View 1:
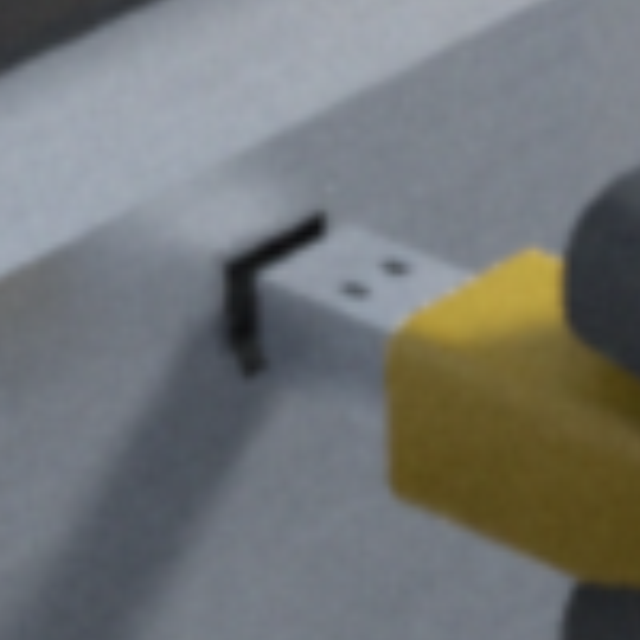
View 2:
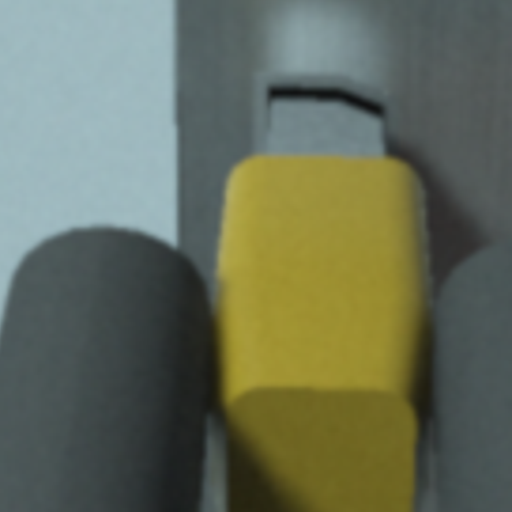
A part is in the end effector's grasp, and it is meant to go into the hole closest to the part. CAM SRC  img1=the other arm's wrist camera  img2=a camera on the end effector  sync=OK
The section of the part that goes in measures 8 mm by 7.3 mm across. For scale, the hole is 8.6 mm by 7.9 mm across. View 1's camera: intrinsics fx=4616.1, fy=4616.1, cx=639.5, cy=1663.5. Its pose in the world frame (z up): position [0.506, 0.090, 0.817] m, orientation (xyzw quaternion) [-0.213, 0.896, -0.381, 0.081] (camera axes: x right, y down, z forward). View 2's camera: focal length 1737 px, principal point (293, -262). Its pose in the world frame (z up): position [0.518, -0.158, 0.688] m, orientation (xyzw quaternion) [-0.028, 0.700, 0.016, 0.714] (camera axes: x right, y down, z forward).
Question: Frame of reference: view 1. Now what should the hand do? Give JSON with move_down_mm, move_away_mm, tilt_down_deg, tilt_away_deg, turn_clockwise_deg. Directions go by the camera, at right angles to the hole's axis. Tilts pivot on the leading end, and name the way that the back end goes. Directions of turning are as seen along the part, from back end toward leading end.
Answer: {"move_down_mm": 0.2, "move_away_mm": -0.2, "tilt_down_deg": 0, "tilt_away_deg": 0, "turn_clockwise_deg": 0}
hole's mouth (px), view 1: (276, 299)
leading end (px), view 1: (303, 307)
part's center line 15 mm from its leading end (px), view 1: (501, 390)
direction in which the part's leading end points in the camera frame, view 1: [-0.78, -0.45, 0.45]
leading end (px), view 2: (325, 154)
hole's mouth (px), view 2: (325, 145)
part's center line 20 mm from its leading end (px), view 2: (322, 340)
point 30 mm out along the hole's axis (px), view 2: (322, 444)
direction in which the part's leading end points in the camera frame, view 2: [0.03, -0.28, 0.96]
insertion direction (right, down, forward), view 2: [0.02, -0.28, 0.96]
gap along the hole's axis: 2 mm
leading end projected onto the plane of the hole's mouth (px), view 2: (325, 140)
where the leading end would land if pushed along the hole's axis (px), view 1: (279, 297)
